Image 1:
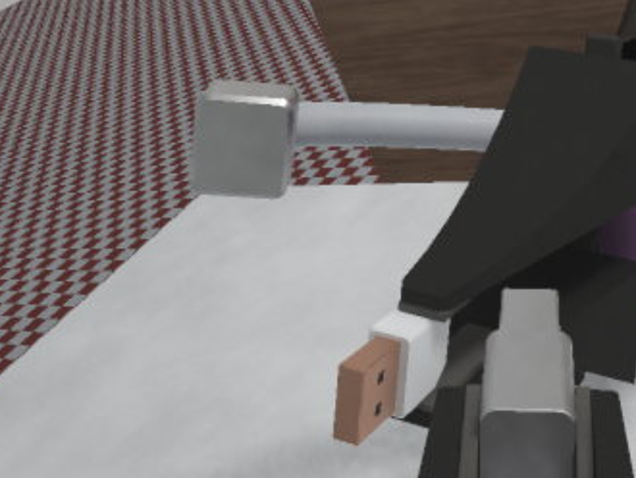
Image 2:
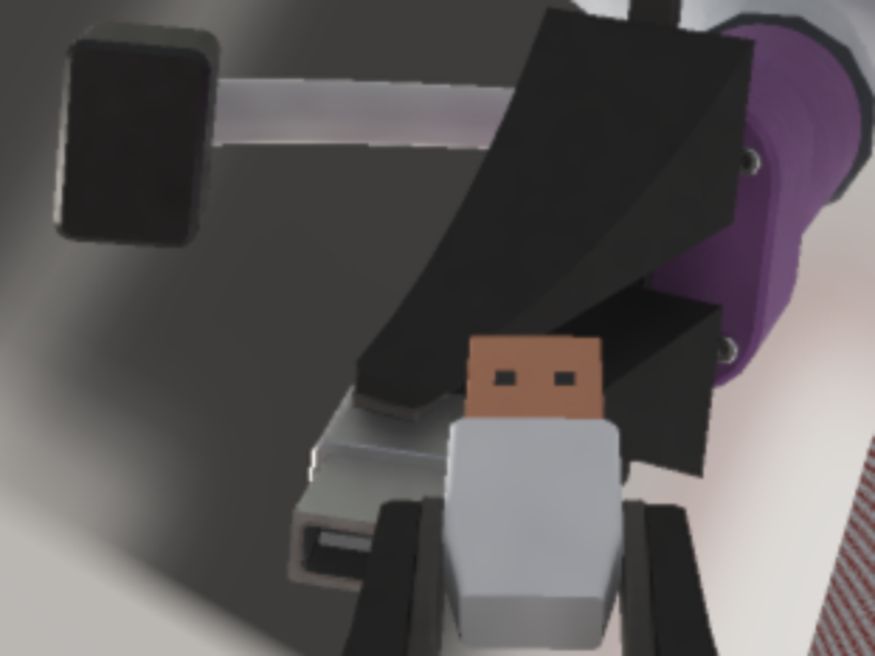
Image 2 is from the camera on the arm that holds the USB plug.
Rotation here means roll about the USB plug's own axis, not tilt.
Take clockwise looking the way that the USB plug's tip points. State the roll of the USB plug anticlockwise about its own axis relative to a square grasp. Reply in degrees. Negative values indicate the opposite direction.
0
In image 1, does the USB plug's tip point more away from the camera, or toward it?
toward
